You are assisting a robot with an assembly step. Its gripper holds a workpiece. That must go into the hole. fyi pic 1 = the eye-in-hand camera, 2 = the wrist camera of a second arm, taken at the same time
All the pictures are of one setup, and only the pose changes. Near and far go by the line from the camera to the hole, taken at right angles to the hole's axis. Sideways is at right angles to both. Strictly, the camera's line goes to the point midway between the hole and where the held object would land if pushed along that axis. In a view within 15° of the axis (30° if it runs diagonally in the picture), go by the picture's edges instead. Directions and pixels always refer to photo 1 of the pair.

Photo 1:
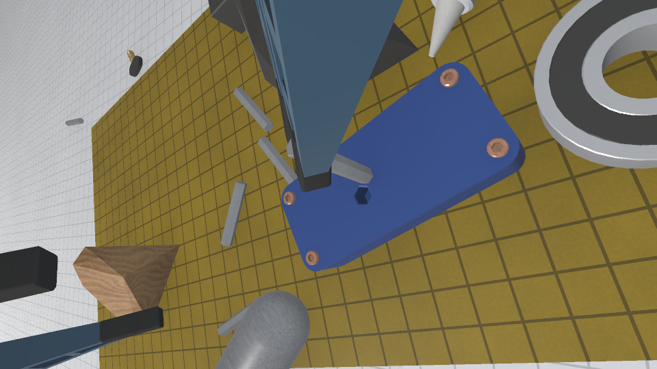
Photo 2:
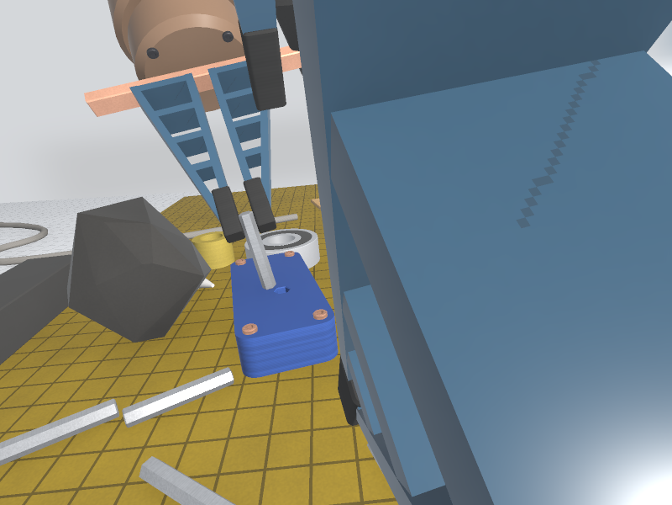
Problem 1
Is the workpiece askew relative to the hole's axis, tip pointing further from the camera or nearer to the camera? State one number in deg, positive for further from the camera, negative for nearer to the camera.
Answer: -6

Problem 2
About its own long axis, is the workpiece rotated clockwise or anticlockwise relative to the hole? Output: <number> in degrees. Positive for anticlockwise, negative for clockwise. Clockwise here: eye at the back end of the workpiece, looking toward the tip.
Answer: -4
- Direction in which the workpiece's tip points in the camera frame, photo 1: [0.64, 0.20, 0.74]

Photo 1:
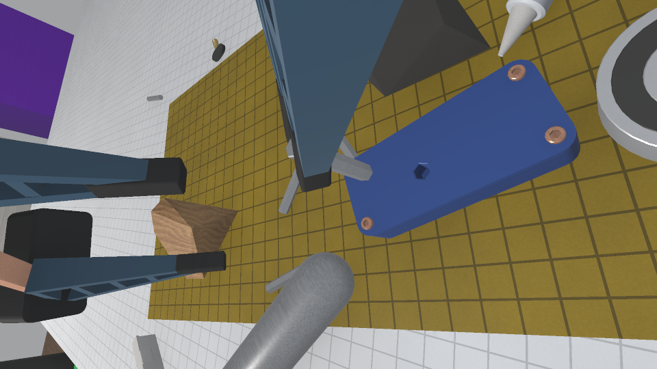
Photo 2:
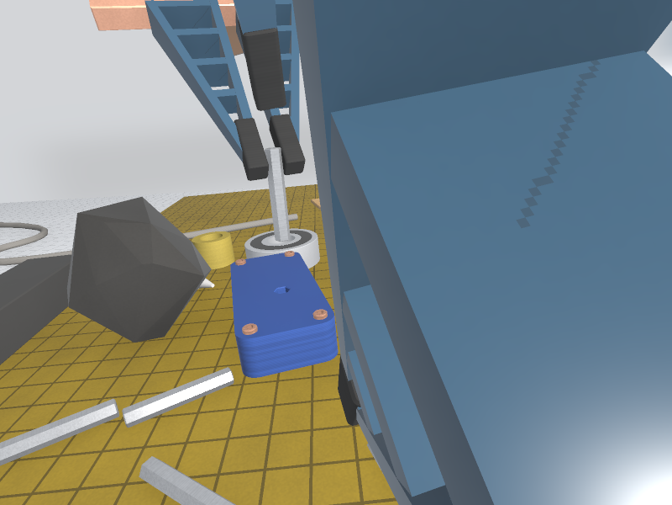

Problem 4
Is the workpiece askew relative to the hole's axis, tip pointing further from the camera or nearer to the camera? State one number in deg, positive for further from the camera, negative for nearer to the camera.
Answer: 1

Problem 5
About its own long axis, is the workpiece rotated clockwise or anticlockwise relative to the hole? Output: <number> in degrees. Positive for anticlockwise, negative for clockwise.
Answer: 6
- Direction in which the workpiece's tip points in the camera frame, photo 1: [0.64, 0.17, 0.75]
